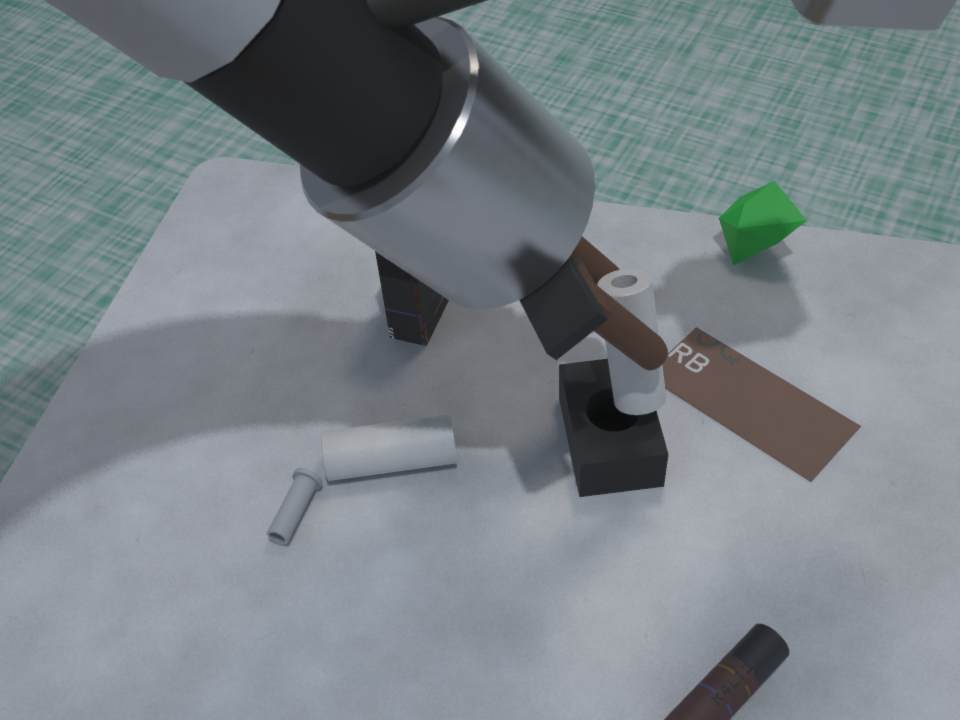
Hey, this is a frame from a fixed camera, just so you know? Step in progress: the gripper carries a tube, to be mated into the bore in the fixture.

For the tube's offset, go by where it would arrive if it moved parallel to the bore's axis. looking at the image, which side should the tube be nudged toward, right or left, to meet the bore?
left
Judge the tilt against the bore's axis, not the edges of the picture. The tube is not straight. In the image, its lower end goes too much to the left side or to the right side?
right
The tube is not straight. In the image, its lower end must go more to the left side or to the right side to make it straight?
left
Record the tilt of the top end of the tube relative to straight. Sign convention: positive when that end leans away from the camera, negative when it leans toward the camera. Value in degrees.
17°
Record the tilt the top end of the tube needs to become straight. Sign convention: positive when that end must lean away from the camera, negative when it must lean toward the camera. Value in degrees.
-17°
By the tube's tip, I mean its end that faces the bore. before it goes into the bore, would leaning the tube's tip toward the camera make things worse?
yes
